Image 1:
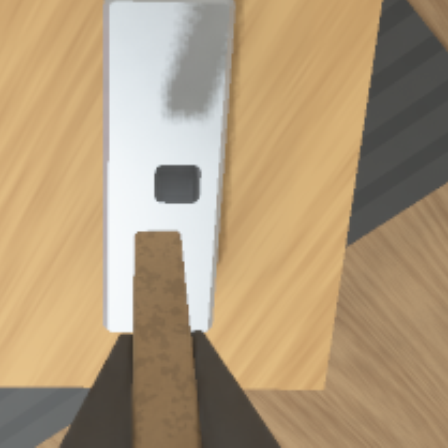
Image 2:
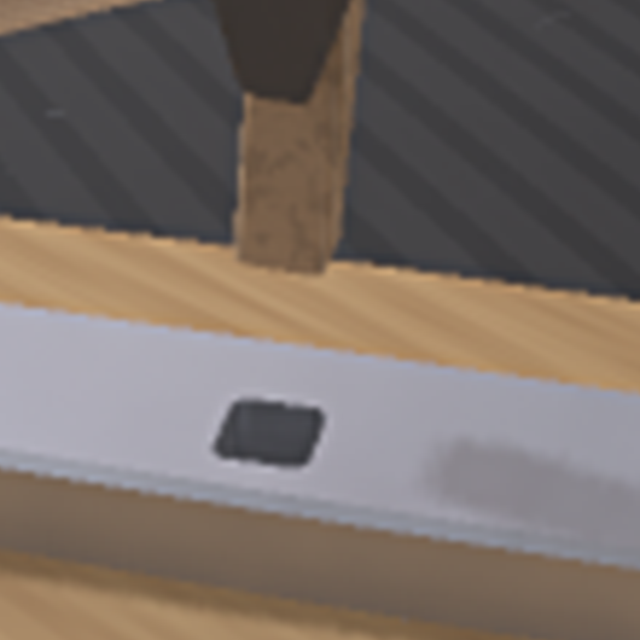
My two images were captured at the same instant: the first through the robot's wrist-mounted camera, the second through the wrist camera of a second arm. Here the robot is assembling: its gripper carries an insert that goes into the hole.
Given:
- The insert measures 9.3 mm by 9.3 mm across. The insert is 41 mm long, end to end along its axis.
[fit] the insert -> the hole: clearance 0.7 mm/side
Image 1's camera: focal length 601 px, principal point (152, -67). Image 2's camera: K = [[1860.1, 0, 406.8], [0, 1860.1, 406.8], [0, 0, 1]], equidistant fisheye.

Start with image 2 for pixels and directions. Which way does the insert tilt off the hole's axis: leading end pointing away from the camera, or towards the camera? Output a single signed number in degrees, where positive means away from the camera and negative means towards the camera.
+2
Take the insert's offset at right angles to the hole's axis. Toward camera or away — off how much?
4 mm away from the camera.
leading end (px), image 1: (157, 251)
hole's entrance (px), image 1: (177, 184)
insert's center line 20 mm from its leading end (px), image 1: (161, 338)
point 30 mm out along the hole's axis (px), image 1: (185, 298)
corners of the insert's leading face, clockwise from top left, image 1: (133, 231), (181, 229), (181, 270), (134, 272)
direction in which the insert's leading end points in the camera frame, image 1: [-0.02, -0.21, 0.98]
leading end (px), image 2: (287, 244)
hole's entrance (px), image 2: (270, 432)
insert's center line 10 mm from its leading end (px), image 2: (294, 160)
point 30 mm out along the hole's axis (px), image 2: (262, 185)
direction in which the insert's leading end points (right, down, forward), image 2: [-0.11, 0.77, 0.63]
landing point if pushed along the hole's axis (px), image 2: (290, 406)
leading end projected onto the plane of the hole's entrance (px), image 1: (156, 180)
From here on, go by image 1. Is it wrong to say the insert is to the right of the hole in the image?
Yes
